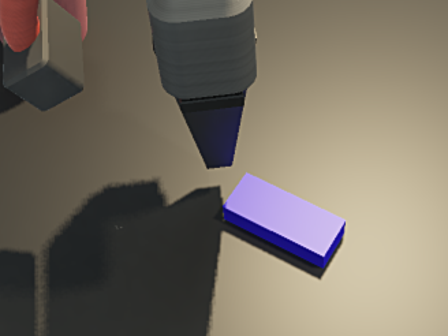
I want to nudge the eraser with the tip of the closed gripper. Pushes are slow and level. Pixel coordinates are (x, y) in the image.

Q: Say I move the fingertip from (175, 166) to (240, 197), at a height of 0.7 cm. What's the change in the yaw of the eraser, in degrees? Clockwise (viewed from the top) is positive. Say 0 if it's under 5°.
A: 0
